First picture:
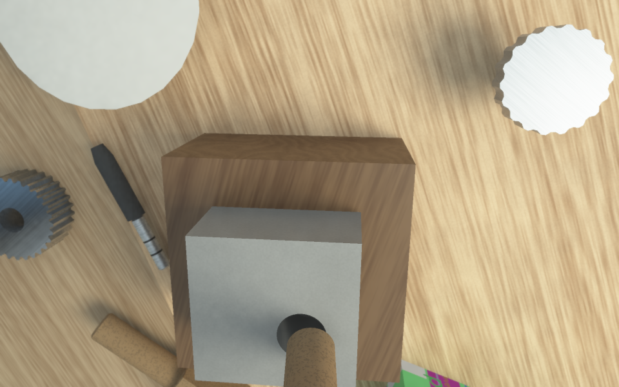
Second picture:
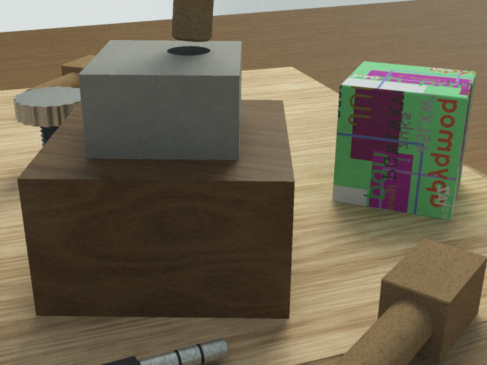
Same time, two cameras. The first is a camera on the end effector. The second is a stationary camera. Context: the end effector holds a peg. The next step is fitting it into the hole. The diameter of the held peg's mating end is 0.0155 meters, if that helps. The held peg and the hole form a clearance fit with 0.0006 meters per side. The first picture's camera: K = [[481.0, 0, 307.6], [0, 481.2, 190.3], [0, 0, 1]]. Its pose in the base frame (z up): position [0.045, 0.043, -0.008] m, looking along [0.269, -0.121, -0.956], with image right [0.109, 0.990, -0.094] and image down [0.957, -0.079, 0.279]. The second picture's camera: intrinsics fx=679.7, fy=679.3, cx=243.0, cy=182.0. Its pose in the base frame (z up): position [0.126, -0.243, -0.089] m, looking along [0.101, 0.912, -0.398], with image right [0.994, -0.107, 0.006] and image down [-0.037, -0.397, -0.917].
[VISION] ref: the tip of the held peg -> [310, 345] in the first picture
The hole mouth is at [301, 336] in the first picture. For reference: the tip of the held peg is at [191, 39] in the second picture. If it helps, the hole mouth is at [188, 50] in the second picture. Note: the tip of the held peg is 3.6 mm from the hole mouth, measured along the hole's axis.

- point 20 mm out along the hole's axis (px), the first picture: [294, 375]
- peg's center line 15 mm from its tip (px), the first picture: [310, 378]
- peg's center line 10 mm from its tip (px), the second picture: [192, 13]
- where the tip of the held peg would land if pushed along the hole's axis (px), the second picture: [191, 48]
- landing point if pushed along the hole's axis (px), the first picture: [311, 339]

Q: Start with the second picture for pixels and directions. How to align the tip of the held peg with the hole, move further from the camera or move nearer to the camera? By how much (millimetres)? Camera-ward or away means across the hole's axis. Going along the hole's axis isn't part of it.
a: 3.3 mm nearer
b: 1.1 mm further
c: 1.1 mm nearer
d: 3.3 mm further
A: a

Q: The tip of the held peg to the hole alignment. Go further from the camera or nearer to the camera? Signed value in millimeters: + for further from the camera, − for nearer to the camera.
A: -3.3

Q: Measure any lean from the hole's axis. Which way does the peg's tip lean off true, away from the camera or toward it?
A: Toward

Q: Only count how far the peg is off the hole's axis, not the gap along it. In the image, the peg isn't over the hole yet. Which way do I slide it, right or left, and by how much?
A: Left, 1.2 mm

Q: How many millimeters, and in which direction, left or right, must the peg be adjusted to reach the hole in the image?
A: 1.2 mm, left
